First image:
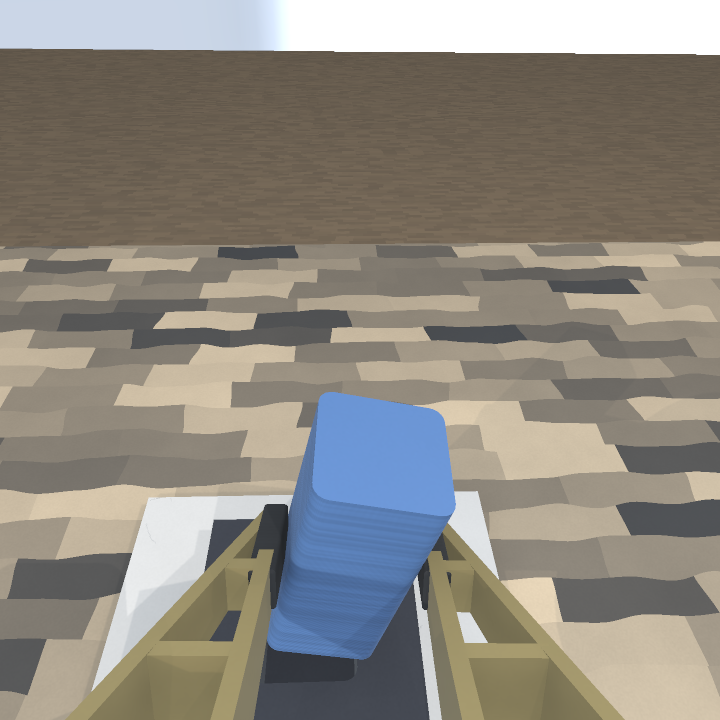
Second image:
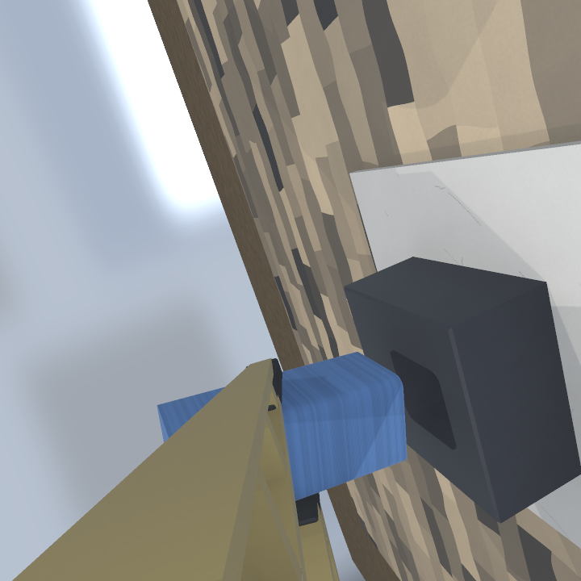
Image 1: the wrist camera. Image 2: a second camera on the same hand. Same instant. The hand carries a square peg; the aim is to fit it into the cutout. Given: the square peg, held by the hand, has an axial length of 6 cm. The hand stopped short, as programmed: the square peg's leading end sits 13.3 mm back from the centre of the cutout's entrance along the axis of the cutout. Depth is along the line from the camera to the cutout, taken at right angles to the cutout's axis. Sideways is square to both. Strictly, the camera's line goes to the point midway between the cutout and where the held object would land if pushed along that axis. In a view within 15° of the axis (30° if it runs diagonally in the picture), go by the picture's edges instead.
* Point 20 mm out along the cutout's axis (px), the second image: [363, 427]
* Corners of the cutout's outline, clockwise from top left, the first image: [260, 586], [354, 584], [357, 680], [250, 683]
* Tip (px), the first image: [322, 602]
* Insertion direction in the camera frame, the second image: [0.90, -0.38, 0.24]
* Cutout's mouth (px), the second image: [421, 397]
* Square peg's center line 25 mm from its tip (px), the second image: [300, 428]

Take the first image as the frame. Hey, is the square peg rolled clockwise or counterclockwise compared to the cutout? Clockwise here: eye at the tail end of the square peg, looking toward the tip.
Clockwise
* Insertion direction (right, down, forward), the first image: [-0.02, 0.79, 0.62]
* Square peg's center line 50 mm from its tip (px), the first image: [371, 481]
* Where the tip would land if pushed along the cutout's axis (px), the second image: [417, 384]
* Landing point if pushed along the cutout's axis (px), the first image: [324, 629]
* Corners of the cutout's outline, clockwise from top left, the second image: [388, 347], [437, 374], [458, 454], [408, 416]
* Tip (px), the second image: [378, 403]

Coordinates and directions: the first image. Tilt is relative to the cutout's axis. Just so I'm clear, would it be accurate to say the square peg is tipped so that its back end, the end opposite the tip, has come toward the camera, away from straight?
Yes

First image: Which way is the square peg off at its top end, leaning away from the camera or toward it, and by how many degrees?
Toward the camera, 5°

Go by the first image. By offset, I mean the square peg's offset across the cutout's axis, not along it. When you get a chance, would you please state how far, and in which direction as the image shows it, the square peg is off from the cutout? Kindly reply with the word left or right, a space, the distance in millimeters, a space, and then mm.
right 5 mm

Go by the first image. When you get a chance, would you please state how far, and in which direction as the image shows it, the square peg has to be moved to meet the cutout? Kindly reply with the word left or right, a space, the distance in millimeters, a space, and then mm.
left 5 mm
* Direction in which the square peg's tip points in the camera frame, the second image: [0.92, -0.19, 0.35]
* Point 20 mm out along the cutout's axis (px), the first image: [303, 588]

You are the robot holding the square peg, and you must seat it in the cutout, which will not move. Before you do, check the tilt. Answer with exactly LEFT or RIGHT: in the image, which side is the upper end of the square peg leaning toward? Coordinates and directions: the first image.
RIGHT
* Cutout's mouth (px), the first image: [306, 630]
